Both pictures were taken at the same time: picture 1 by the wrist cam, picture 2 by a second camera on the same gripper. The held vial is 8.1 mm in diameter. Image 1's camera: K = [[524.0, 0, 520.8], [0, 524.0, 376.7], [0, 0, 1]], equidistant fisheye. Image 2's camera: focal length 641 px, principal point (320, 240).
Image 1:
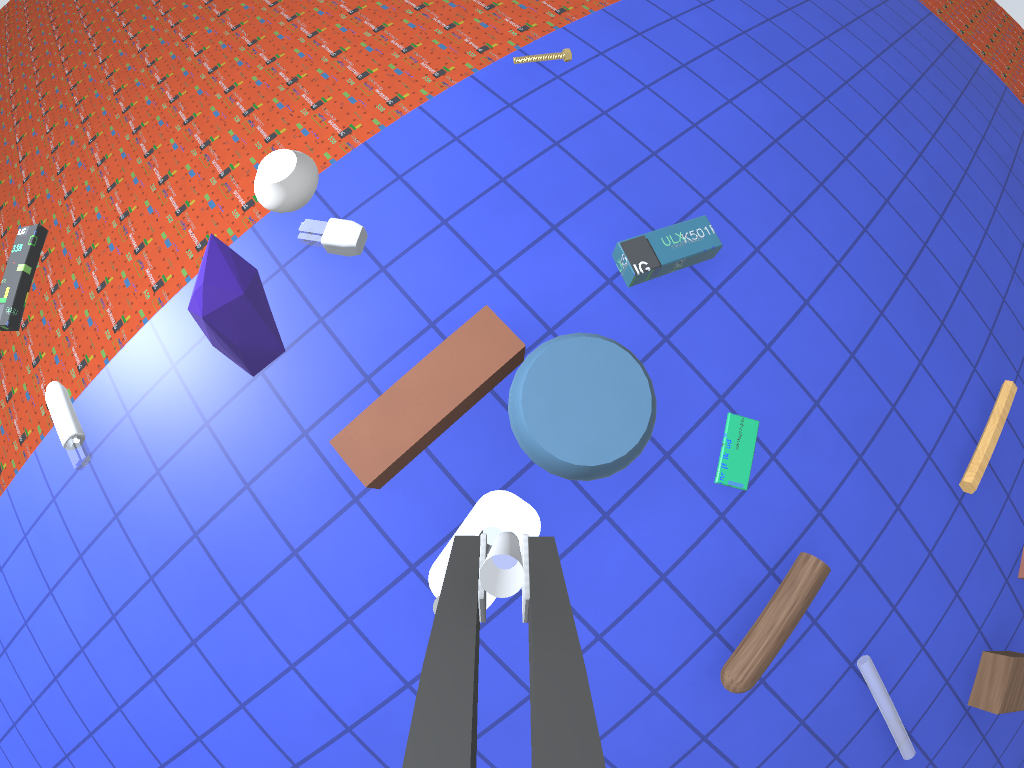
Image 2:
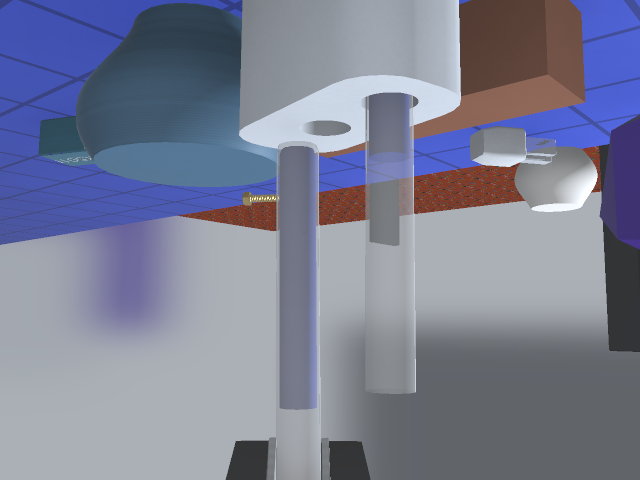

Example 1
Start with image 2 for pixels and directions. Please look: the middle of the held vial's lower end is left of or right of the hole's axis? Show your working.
Leading end at (297, 146), hole at (325, 128)
Gap along the axis ≈ 3.7 mm
Pushed straight in, it lands at (297, 127)
Its miss has a component of 27.4 px left
Scale that way ≈ 5.17 px/mm
Offset = 27.4 / 5.17 = 5.3 mm
So: left
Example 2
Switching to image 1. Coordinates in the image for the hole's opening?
(492, 540)
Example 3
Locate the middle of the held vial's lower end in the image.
(507, 542)
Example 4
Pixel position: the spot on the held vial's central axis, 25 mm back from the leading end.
(506, 548)
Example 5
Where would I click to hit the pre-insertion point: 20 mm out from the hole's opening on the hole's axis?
(490, 545)
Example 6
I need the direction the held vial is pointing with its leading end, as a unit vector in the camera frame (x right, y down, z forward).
[-0.02, 0.24, 0.97]
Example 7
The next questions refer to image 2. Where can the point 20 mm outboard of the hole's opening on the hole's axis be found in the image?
(324, 230)
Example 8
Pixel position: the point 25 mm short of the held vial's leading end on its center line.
(297, 276)
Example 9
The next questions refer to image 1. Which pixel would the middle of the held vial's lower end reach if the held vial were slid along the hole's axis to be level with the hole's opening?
(507, 541)
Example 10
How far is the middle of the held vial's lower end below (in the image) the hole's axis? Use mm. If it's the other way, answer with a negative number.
0.4
